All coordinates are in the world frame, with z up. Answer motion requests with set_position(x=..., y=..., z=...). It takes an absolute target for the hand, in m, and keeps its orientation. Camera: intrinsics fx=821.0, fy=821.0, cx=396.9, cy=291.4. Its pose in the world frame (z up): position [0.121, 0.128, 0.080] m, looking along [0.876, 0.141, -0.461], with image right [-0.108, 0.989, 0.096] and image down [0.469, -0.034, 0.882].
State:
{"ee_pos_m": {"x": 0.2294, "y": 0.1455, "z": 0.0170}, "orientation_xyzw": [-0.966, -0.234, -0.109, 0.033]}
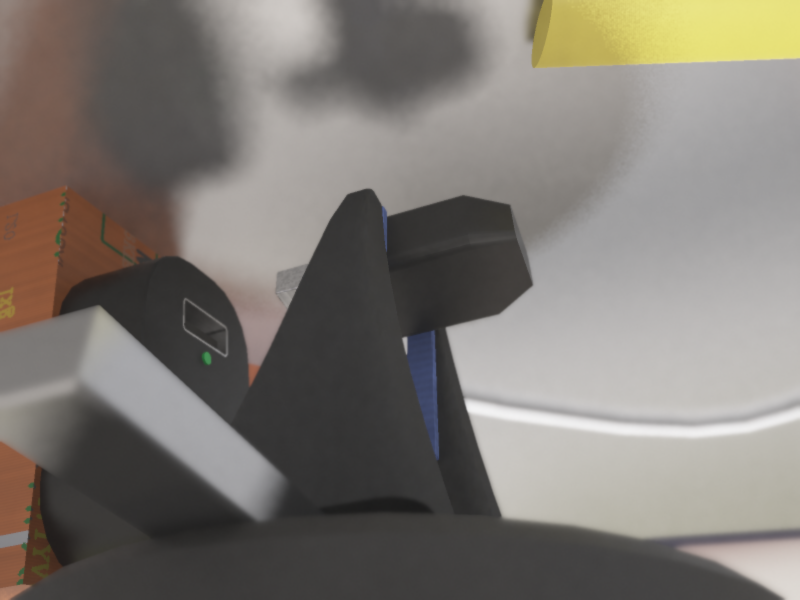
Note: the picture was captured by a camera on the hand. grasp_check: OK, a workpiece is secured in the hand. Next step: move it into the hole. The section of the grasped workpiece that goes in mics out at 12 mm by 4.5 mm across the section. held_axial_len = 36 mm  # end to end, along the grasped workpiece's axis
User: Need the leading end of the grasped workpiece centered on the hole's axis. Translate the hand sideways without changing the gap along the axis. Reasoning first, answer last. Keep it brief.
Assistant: Now at {"x": 0.2294, "y": 0.1455, "z": 0.0170}
Move by {"x": 0.0001, "y": 0.0000, "z": 0.0000}
x: 0.2294 + 0.0001 = 0.2295
y: 0.1455 + 0.0000 = 0.1455
z: 0.0170 + 0.0000 = 0.0170
Answer: set_position(x=0.2295, y=0.1455, z=0.0170)
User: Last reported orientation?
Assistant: [-0.966, -0.234, -0.109, 0.033]
